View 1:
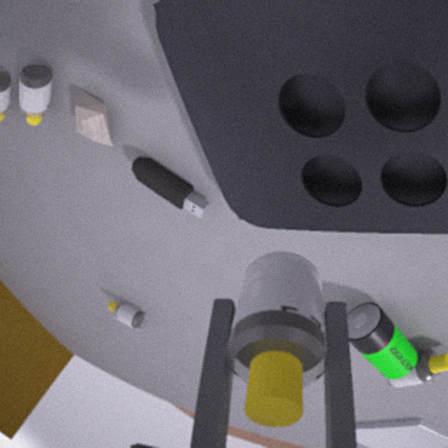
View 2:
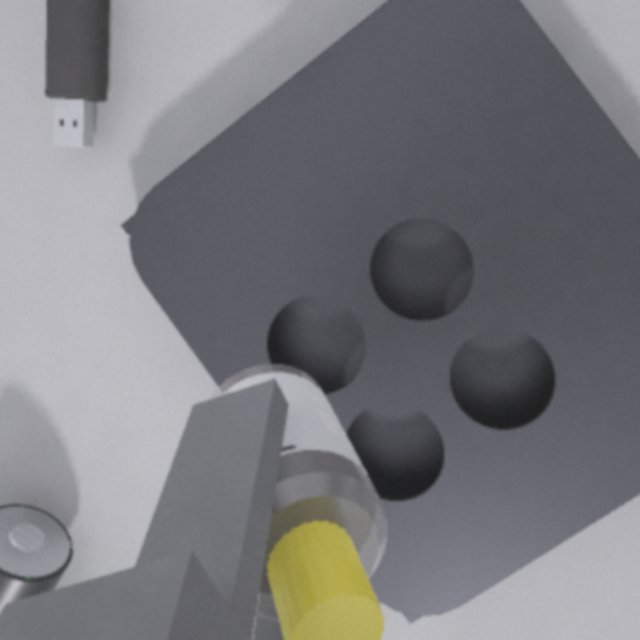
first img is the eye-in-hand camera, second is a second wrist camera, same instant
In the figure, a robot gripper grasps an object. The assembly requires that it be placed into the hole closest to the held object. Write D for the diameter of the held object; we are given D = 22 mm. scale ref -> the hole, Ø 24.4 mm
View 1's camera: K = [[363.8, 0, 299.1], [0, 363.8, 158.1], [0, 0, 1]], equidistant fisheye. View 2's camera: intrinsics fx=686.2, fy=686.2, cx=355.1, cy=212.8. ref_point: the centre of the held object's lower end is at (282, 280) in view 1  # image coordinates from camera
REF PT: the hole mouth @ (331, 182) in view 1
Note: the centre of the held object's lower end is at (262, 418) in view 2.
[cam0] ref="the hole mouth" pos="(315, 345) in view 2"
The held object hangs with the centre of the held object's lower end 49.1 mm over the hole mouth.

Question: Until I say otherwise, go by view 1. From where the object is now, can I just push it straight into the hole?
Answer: No. Swing the object's rear end 12° left and 25° away from the camera, pivoting on its leading end. Then push it straight in.
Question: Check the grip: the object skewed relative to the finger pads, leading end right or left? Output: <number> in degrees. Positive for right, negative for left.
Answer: 0
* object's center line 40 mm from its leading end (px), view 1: (274, 389)
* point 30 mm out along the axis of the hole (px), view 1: (304, 236)
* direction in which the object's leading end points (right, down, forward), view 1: [0.00, -0.26, 0.96]
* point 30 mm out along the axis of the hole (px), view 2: (286, 384)
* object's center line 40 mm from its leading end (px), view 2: (323, 596)
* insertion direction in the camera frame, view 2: [0.13, -0.06, 0.99]
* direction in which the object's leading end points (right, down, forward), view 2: [-0.30, -0.24, 0.92]
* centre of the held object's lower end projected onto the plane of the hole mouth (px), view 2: (317, 345)
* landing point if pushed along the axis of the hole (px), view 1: (331, 181)
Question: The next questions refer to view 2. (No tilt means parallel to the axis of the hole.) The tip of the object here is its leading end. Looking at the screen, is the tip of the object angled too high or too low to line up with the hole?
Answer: Too high
